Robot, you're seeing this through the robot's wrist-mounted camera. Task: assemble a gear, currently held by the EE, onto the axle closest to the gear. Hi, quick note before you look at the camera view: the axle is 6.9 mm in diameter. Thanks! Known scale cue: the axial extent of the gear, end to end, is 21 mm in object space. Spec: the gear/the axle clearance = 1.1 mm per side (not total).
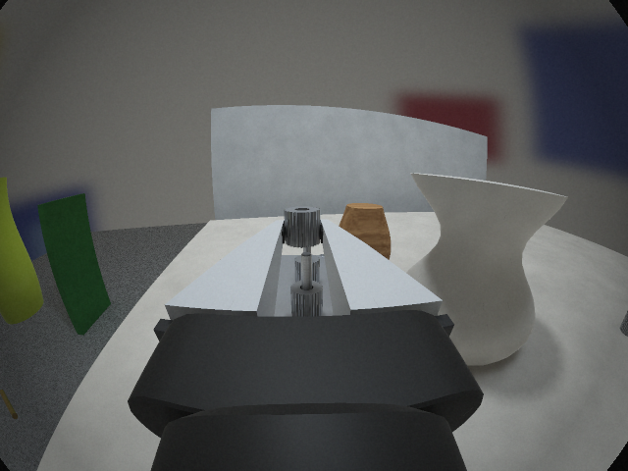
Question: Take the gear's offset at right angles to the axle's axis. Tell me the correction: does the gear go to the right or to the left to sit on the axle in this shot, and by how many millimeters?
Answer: To the right, 2.3 millimeters
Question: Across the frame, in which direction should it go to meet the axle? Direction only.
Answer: right
